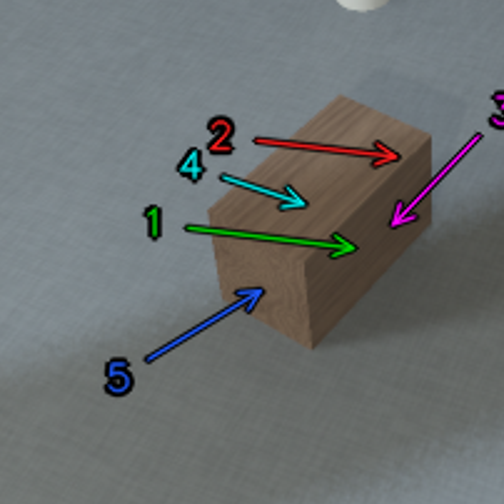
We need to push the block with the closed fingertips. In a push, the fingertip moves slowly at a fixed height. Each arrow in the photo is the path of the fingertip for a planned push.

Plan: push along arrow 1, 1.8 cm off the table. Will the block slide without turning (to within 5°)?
No.
